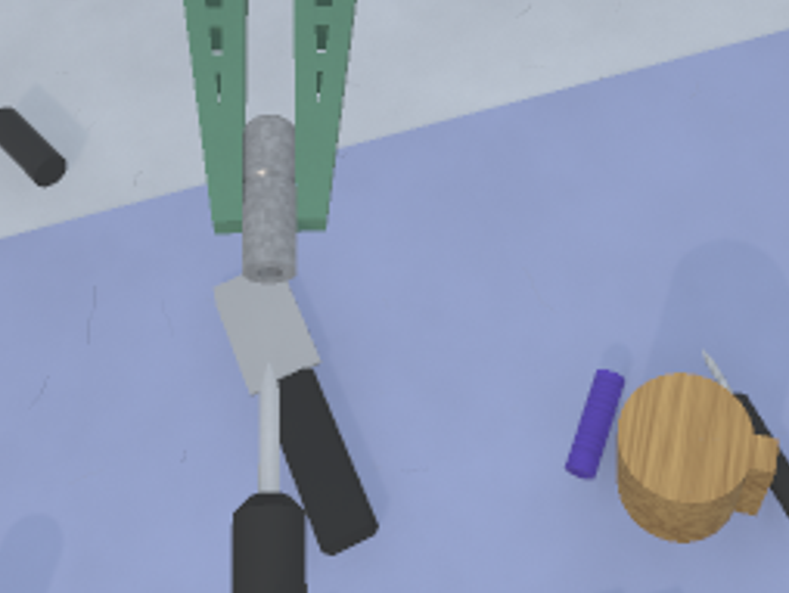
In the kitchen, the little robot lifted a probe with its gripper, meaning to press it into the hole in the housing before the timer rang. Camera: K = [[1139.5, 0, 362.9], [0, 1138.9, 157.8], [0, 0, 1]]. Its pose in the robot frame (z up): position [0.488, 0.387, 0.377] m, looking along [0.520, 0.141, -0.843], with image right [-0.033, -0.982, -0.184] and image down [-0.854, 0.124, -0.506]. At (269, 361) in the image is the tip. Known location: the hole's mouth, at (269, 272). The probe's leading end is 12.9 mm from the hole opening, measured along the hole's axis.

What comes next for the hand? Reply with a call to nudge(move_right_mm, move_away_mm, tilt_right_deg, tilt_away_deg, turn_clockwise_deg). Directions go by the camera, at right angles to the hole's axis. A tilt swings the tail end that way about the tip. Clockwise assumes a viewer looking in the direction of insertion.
nudge(0.0, 0.1, 0, 0, 0)
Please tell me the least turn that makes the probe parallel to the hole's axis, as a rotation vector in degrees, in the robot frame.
[0, 0, 0]
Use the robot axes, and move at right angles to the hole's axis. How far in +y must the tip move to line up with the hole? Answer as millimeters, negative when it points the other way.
0.0
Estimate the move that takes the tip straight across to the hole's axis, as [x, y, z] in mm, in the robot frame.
[0.0, 0.0, -0.1]
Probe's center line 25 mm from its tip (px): (269, 557)
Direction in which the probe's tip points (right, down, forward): [-0.04, -0.87, 0.49]
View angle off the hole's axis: 66°
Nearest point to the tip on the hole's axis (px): (269, 362)
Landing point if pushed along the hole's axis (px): (269, 272)
